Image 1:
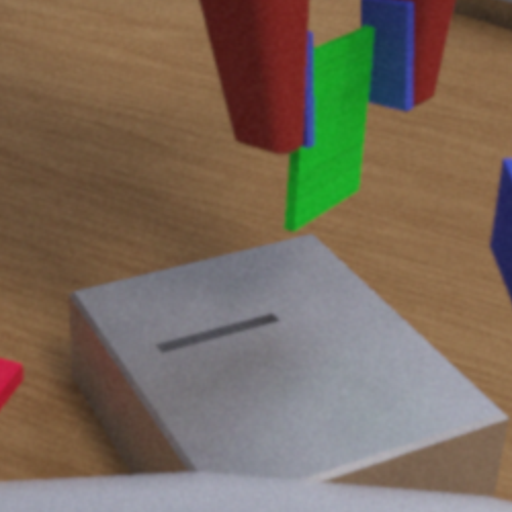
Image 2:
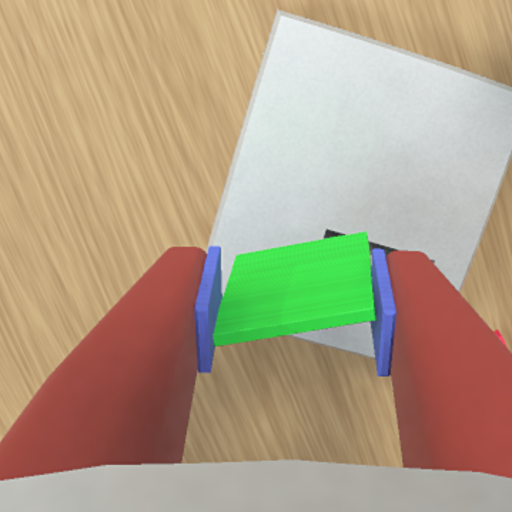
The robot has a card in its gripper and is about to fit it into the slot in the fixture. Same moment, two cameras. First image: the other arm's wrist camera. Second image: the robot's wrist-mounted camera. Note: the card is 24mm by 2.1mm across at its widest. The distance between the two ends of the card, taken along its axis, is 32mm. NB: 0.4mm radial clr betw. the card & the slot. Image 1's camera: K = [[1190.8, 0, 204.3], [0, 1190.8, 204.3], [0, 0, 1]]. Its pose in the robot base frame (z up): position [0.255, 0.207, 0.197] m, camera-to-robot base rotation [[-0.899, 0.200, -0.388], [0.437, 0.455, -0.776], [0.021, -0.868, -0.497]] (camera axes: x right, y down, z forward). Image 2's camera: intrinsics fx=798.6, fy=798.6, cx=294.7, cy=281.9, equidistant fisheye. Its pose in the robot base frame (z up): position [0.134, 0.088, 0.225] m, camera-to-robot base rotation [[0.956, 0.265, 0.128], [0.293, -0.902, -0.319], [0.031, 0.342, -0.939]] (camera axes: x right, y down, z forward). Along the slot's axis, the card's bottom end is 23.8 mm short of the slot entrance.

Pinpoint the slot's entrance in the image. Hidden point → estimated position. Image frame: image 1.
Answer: [218, 332]
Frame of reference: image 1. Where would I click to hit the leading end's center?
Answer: [322, 209]
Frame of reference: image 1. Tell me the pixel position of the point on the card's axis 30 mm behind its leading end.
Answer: [336, 51]
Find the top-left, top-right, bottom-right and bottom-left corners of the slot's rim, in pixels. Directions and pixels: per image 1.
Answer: [155, 344], [272, 313], [280, 320], [161, 353]
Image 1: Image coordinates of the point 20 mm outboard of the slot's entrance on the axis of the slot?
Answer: [221, 242]
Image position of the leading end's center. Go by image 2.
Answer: [302, 248]
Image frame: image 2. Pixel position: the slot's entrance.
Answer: [379, 251]
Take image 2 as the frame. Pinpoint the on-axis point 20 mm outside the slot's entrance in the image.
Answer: [393, 283]
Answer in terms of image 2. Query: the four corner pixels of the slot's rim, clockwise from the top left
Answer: [326, 228], [435, 260], [430, 272], [322, 241]
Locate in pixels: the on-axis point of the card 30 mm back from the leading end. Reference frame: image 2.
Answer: [293, 322]
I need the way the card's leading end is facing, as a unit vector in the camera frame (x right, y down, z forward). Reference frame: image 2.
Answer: [0.05, -0.40, 0.92]
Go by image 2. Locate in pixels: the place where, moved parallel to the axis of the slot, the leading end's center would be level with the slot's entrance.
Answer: [297, 213]
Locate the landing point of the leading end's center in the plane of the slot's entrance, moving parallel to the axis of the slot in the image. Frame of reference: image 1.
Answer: [314, 316]
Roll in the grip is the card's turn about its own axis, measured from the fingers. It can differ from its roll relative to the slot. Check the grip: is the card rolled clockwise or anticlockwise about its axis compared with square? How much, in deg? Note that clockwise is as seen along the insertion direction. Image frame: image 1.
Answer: anticlockwise, 13°
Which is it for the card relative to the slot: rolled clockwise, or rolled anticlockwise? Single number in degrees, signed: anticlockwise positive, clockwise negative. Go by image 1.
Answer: 29
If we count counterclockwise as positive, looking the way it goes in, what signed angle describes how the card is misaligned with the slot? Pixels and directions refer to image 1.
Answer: 29°
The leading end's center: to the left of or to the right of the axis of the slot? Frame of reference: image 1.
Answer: right
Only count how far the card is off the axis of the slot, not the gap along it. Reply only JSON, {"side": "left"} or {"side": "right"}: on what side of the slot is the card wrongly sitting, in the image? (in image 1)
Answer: {"side": "right"}
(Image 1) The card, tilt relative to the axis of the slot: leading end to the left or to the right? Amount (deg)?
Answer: left, 1°
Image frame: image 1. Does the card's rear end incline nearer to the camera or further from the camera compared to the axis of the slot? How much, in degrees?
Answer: further, 6°
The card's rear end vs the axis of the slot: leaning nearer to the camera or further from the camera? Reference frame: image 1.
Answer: further
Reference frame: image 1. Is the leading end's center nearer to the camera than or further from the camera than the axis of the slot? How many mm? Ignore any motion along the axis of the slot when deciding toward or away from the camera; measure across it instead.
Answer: further, 7.2 mm
